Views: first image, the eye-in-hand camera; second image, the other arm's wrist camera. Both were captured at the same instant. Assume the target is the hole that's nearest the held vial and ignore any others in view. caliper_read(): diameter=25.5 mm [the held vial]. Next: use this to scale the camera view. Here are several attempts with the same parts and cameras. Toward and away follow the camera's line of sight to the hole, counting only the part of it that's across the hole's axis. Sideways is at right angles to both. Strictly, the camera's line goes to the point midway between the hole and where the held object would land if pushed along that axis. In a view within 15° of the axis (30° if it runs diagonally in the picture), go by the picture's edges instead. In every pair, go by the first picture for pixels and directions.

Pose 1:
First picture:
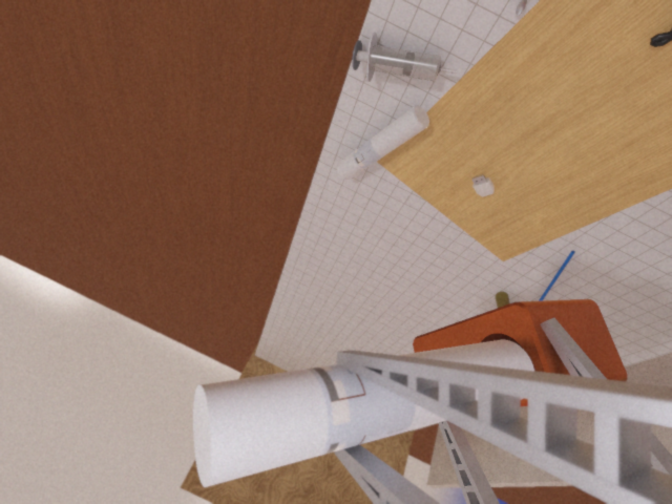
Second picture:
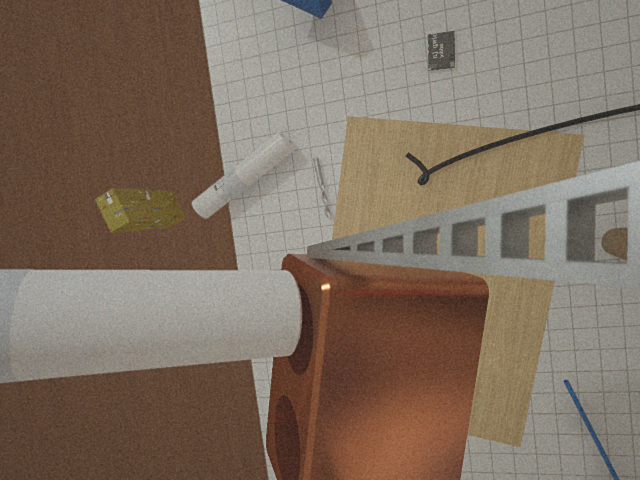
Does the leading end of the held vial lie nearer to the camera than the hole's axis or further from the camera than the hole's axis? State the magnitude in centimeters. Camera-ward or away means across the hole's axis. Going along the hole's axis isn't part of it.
nearer, 0.65 cm
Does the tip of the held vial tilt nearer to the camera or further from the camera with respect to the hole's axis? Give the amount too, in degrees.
nearer, 1 degree
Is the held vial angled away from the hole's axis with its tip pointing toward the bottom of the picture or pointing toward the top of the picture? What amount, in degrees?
up, 1 degree
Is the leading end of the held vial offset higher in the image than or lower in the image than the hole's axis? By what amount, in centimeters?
lower, 0.25 cm
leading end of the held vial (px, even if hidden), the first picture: [509, 369]
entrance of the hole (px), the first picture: [501, 364]

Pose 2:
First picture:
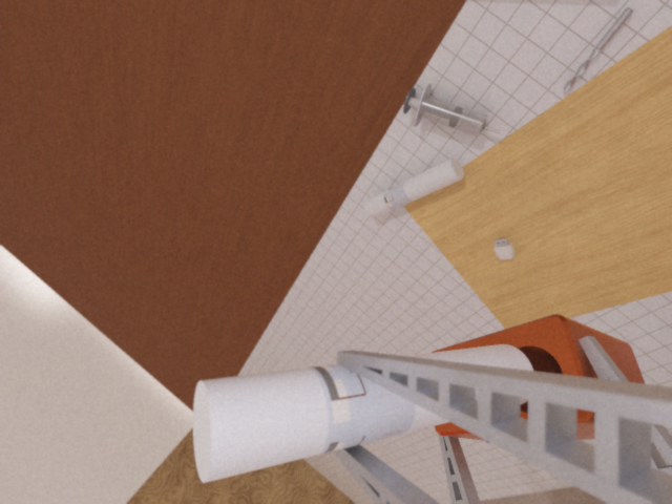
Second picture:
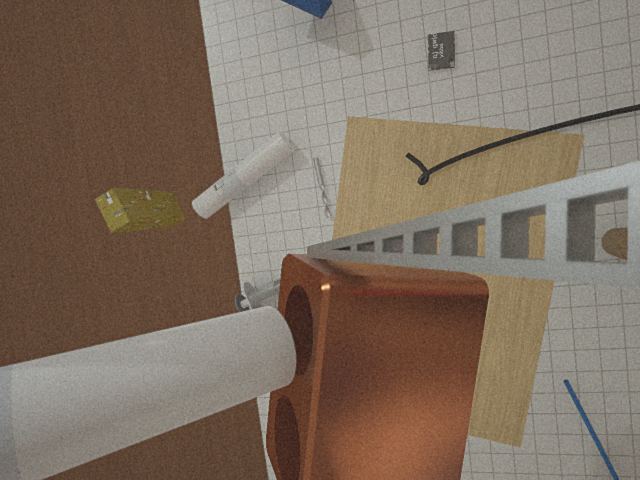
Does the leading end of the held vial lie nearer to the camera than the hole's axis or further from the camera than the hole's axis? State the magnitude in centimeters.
further, 0.64 cm
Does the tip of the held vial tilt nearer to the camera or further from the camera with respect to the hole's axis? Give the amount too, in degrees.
nearer, 1 degree
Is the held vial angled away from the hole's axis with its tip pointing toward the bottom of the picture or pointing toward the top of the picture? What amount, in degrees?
up, 16 degrees
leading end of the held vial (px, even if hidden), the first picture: [509, 373]
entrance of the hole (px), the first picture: [530, 379]

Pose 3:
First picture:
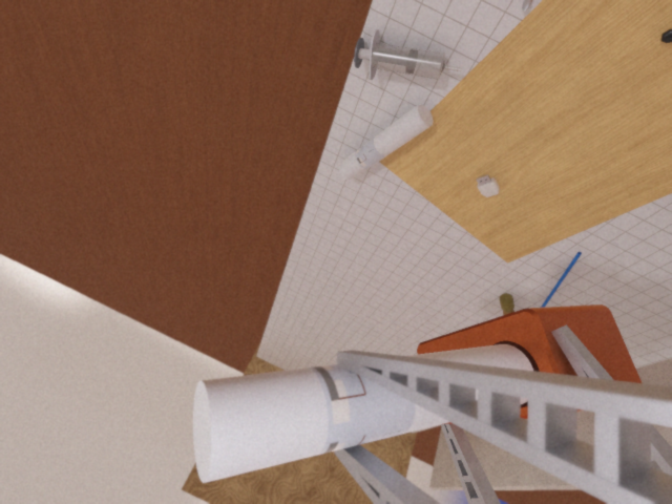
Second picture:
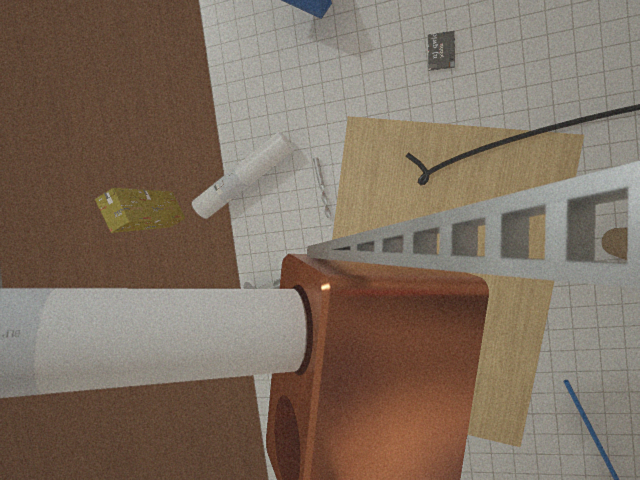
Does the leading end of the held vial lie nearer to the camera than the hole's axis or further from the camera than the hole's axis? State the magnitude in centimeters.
0.00 cm
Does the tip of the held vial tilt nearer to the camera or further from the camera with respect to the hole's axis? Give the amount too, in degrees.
0 degrees
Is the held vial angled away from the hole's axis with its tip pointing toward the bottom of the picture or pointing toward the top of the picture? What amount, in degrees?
0 degrees
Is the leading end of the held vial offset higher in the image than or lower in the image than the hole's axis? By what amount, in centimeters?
0.00 cm
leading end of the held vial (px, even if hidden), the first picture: [509, 373]
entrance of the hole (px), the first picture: [510, 373]

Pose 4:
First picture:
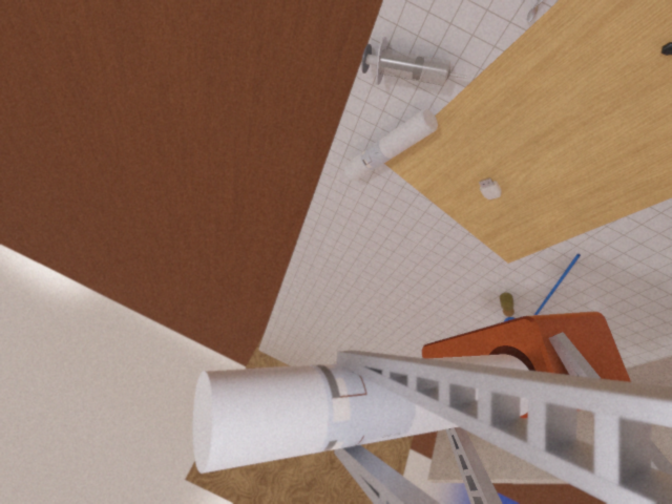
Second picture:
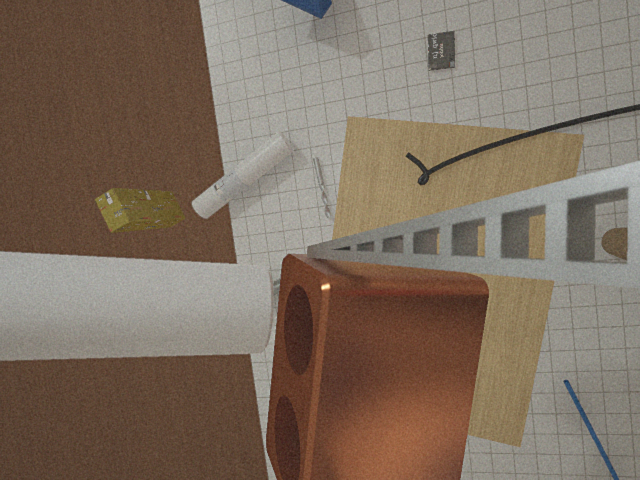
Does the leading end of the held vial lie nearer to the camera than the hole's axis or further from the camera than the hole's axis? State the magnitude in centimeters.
nearer, 0.78 cm
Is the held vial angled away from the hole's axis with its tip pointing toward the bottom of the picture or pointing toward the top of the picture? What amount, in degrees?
down, 3 degrees
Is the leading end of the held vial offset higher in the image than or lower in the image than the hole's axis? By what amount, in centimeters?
lower, 0.34 cm
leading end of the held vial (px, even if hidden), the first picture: [509, 384]
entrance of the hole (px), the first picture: [509, 376]

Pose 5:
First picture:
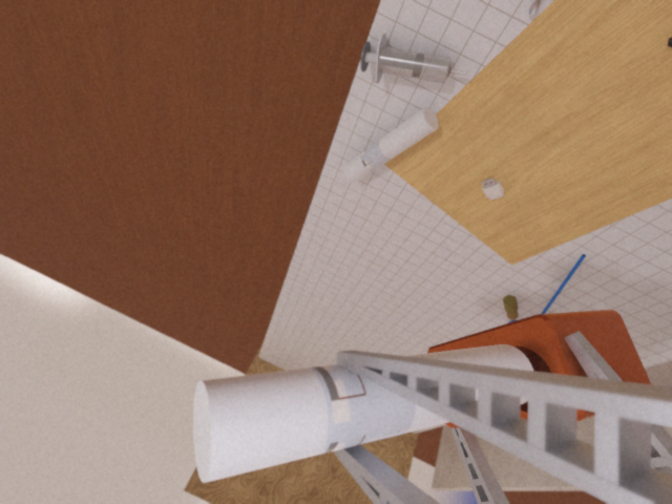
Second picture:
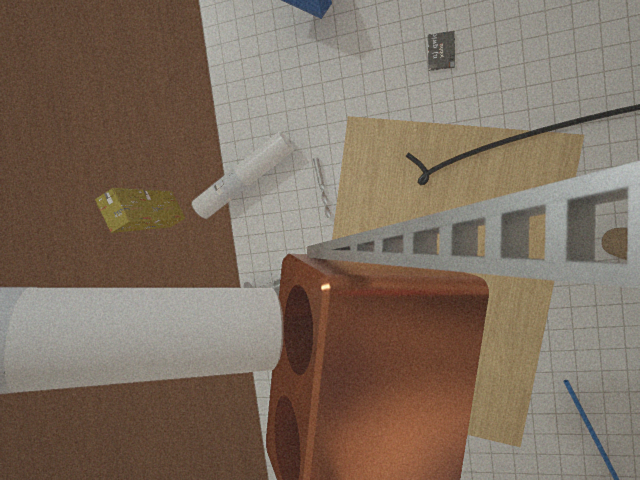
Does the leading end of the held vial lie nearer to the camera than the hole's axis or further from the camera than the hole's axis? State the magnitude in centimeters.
further, 0.05 cm
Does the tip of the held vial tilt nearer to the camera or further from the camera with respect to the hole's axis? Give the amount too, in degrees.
0 degrees
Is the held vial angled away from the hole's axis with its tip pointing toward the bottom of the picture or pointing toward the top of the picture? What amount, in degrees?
0 degrees
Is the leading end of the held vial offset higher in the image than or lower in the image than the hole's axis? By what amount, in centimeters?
higher, 0.30 cm
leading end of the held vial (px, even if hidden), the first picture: [509, 373]
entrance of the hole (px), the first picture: [522, 378]

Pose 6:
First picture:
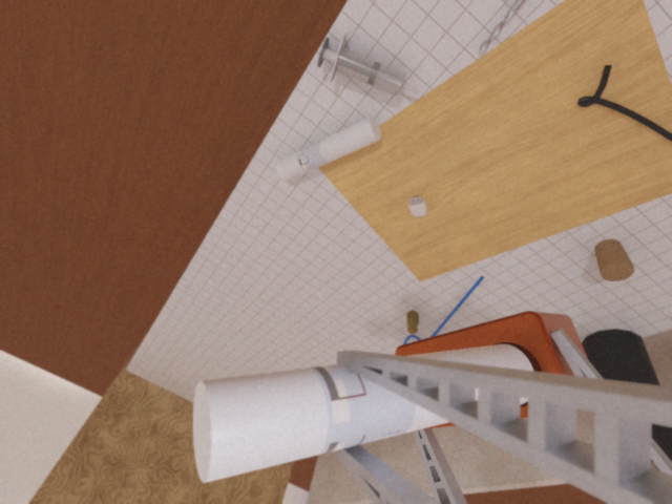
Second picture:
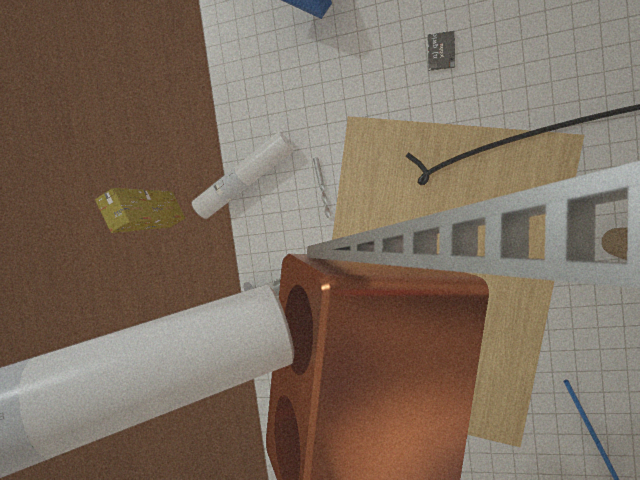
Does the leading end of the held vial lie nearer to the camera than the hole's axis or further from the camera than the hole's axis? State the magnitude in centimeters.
nearer, 0.22 cm
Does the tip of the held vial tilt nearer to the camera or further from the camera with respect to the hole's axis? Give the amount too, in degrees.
nearer, 18 degrees
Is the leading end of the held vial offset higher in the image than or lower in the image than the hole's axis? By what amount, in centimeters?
higher, 0.01 cm
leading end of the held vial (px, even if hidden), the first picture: [509, 373]
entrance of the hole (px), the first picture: [509, 374]
